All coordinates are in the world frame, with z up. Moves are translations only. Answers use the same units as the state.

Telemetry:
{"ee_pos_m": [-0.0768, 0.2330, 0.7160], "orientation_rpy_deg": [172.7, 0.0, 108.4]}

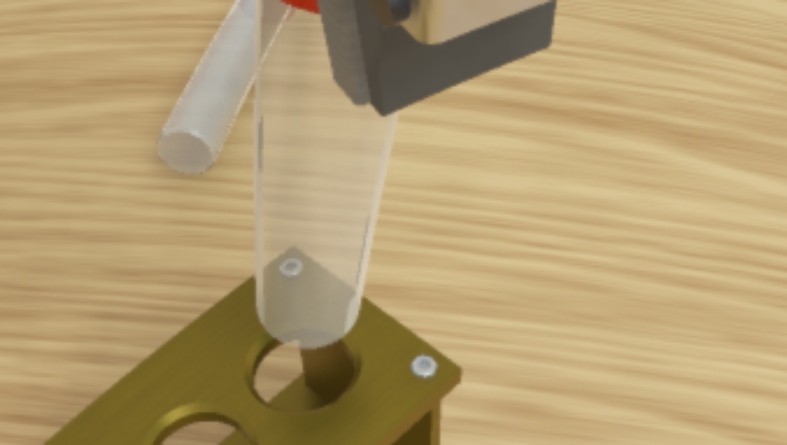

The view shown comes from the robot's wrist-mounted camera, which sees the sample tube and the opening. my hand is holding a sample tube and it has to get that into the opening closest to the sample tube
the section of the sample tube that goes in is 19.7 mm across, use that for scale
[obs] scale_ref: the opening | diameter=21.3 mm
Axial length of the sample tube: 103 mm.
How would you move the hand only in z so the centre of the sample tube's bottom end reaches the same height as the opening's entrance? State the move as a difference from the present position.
[0.0000, 0.0000, -0.0177]

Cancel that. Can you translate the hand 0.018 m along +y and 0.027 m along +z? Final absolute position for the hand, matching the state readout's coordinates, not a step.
[-0.0768, 0.2510, 0.7430]
